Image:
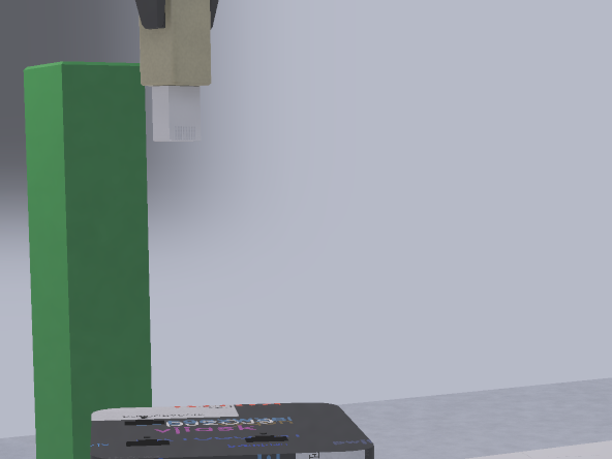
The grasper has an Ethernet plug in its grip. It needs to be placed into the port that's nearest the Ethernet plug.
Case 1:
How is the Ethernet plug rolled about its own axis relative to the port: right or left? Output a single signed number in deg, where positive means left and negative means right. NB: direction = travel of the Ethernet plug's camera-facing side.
-39.8
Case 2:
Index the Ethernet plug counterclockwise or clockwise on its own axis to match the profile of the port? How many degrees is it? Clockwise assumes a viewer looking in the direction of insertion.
39.8° clockwise
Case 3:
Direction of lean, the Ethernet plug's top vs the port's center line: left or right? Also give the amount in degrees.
0.0°
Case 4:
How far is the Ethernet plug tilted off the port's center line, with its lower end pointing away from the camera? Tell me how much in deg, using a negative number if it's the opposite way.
0.0
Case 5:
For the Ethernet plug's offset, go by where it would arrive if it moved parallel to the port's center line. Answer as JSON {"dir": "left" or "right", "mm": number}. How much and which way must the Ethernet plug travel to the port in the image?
{"dir": "left", "mm": 9.8}
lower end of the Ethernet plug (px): (177, 141)
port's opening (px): (147, 443)
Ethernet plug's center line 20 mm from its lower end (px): (175, 67)
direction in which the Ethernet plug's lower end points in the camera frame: [0.01, 0.99, 0.14]
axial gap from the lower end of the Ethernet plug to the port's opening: 83.9 mm
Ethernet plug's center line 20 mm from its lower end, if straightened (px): (175, 67)
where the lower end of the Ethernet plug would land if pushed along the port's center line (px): (183, 442)
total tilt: 0.0°
